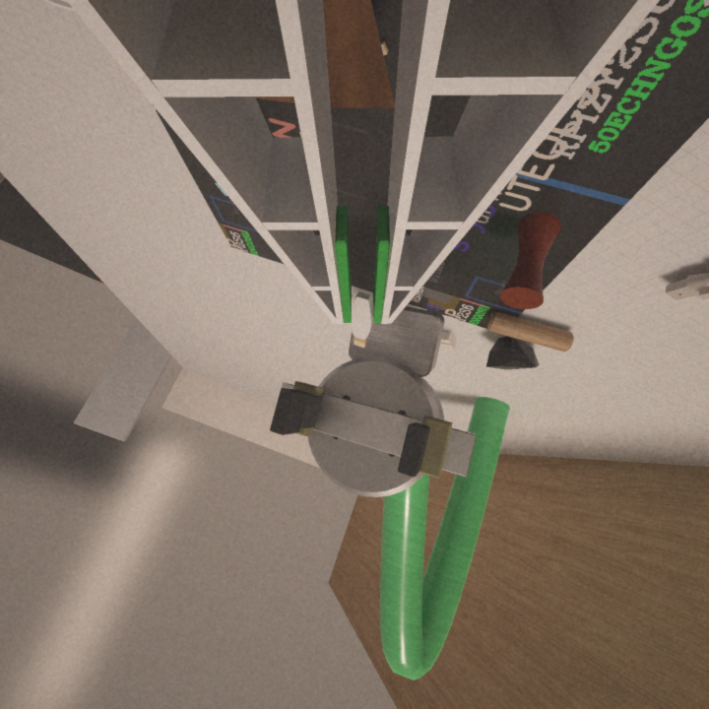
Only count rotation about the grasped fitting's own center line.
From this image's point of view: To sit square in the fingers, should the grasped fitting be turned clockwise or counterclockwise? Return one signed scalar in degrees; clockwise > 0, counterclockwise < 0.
-19
